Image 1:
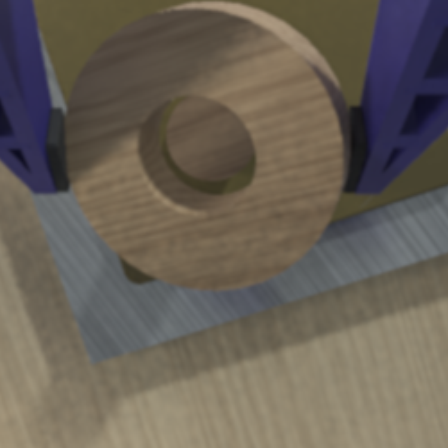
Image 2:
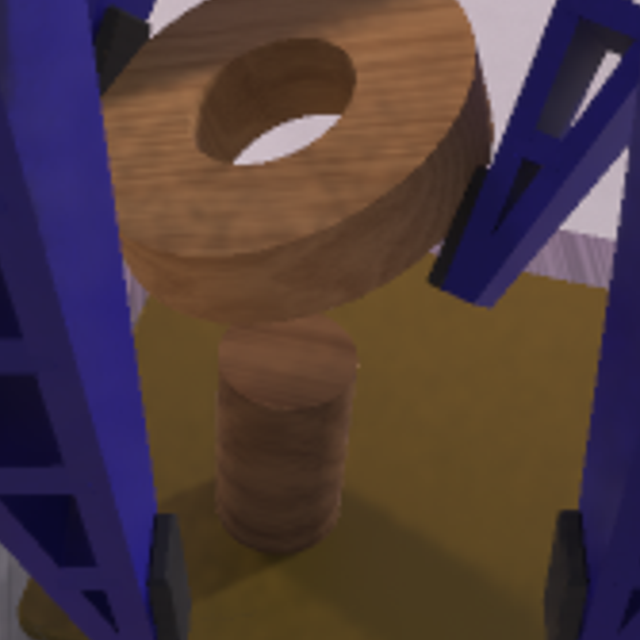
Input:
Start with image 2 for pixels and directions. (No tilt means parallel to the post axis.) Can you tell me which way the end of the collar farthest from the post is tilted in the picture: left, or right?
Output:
Left
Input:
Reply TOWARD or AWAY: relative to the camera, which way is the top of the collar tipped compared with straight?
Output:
TOWARD
